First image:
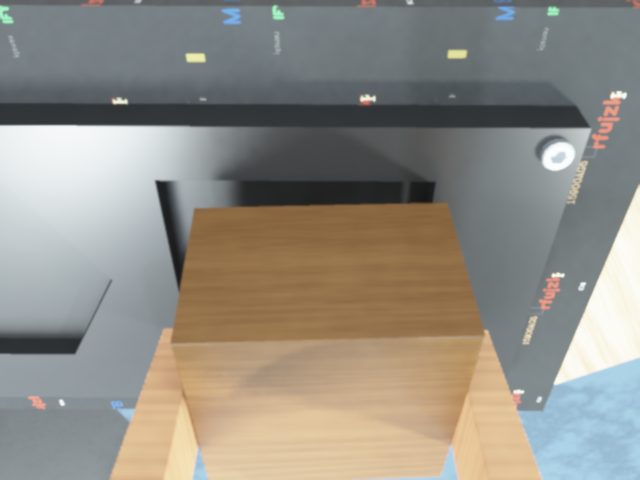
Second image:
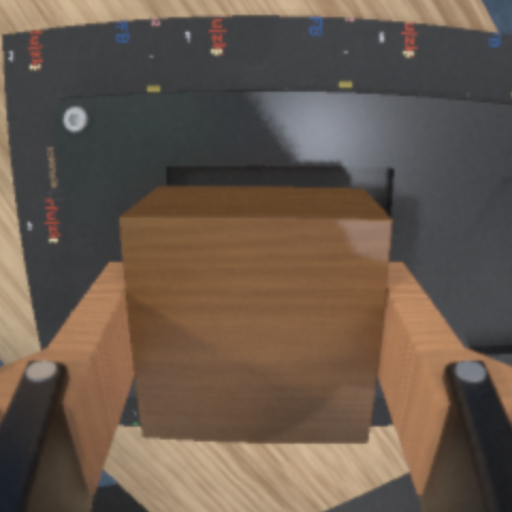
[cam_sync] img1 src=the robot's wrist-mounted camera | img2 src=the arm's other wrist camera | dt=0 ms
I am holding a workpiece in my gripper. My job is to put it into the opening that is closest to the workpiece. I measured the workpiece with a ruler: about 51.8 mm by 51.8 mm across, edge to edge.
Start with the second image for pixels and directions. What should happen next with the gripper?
Swing the workpiece's rear end 3.3° further from the camera, pivoting on its leading end. Shift the workpiece 6 mm to the right. Then push it straight in.
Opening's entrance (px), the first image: [298, 281]
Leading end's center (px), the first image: [320, 288]
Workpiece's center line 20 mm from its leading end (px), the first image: [324, 359]
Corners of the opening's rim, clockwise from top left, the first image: [154, 180], [436, 181], [408, 358], [192, 357]
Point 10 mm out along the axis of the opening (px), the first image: [296, 312]
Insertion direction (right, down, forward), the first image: [0.00, -0.65, 0.76]
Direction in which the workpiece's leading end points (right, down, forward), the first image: [-0.03, -0.69, 0.72]
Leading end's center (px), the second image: [259, 283]
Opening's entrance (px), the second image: [279, 273]
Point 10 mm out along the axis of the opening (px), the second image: [281, 288]
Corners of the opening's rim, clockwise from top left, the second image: [165, 166], [394, 168], [375, 363], [178, 364]
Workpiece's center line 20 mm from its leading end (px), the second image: [256, 314]
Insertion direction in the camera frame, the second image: [0.00, -0.35, 0.94]
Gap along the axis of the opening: 4 mm
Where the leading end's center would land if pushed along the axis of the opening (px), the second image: [259, 278]
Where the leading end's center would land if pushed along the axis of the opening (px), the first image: [321, 277]
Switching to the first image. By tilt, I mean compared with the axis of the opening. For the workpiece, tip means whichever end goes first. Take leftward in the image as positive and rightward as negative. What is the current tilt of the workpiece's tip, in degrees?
2.3°
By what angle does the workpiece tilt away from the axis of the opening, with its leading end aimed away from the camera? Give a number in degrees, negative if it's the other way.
-3.0
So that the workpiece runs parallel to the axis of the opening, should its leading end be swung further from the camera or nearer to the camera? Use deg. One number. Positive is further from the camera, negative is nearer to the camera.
3.0
